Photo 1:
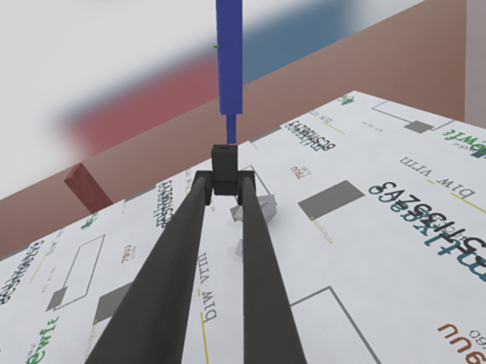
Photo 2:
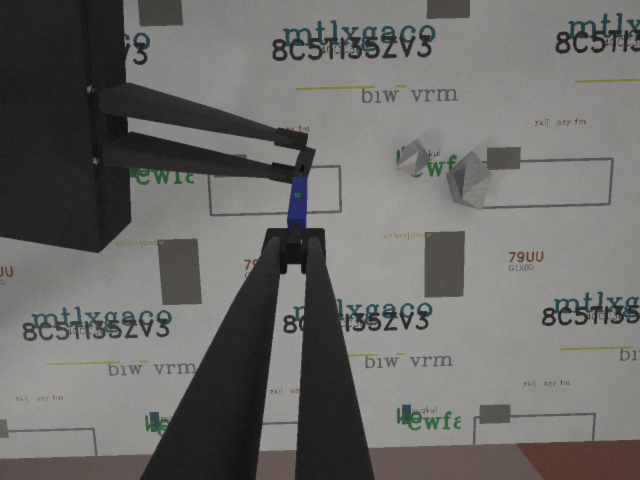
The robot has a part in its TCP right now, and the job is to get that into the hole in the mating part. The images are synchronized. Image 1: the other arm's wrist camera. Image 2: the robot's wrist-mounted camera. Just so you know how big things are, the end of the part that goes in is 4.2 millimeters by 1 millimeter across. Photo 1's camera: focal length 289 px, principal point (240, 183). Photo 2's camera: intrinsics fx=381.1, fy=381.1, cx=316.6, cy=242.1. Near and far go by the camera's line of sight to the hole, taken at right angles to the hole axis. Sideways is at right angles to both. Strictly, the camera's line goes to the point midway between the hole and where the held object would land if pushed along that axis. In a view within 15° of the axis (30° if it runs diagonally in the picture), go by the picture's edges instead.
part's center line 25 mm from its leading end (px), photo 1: (230, 83)
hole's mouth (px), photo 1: (224, 147)
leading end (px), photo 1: (231, 143)
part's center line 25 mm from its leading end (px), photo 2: (299, 194)

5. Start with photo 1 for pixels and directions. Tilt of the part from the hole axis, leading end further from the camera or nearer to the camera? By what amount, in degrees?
5° nearer

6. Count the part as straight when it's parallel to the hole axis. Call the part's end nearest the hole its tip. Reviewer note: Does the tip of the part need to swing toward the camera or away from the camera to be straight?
The tip needs to swing 5° away from the camera.

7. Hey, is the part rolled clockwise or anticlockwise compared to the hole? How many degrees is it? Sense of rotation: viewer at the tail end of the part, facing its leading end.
Can't tell exactly from this view: somewhere between 6° anticlockwise and 35° anticlockwise. A closer look or another angle would help.
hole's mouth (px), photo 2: (302, 168)

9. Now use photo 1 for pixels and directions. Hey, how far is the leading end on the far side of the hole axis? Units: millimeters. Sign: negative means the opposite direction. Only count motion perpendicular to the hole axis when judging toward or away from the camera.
0.1

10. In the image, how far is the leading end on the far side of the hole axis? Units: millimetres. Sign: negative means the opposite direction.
0.1
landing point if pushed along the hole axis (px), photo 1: (231, 147)
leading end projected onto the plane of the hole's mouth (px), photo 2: (301, 174)

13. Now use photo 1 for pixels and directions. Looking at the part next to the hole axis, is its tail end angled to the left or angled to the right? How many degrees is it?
1° right
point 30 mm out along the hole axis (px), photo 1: (221, 77)
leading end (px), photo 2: (301, 175)
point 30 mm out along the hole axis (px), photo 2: (294, 189)
